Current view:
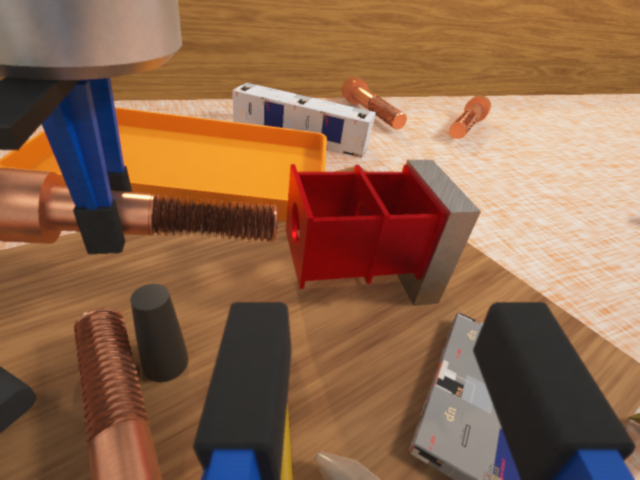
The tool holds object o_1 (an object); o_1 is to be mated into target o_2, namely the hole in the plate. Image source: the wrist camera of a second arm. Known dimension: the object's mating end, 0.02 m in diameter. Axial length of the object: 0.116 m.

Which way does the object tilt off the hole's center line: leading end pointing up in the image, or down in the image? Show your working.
Leading end at (274, 223)
50 mm back along its center line: (169, 216)
If it were straight, that would be at (170, 226)
The difference has a component of 10.8 px up in the image
At about 2.11 px/mm, that's 10.8 / 2.11 = 5.1 mm
Its rear end leans asin(5.1 / 50) = 6° that way, so its leading end points down in the image
Final answer: down
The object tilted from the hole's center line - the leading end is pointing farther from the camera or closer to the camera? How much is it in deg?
farther, 3°
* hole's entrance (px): (295, 223)
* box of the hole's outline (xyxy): [292, 204, 299, 242]
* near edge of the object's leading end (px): (277, 223)
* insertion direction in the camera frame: [0.97, -0.05, 0.25]
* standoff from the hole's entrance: 11.4 mm
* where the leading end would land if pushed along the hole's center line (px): (296, 222)
